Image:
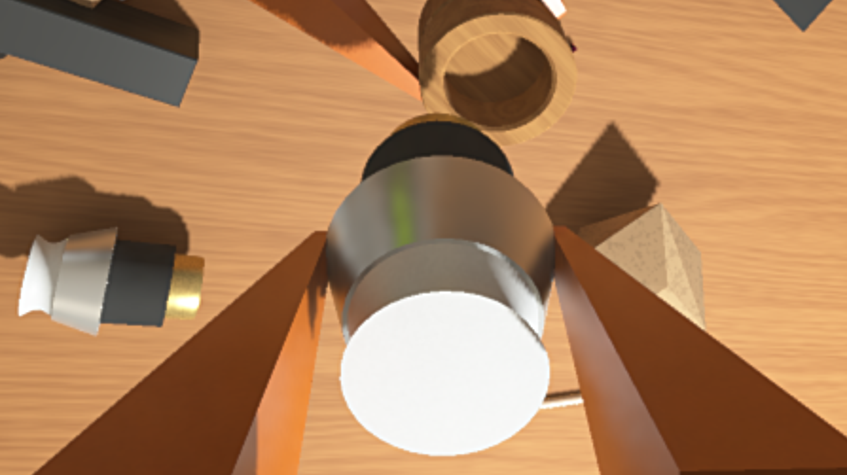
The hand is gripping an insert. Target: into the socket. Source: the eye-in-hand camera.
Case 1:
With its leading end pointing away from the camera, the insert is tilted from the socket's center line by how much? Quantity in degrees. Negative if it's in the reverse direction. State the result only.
8.0
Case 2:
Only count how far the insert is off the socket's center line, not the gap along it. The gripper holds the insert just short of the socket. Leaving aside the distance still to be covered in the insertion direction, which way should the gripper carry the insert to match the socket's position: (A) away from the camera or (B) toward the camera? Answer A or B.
B
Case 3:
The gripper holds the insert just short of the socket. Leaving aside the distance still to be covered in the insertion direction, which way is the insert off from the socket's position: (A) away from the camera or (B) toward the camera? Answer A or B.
A
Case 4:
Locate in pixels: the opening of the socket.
[498, 83]
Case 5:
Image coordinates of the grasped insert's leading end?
[436, 161]
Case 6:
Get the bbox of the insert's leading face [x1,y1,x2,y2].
[382, 113, 490, 208]
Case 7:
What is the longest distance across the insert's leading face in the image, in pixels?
108
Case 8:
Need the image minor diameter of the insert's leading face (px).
95
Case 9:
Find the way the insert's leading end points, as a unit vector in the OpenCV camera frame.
[-0.01, -0.36, 0.93]
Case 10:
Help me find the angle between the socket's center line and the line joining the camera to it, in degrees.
32.1
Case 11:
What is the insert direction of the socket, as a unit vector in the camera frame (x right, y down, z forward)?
[-0.03, -0.49, 0.87]
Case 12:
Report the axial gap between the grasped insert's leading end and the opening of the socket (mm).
16.4
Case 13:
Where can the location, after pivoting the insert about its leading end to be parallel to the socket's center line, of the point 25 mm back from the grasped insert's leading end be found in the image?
[441, 247]
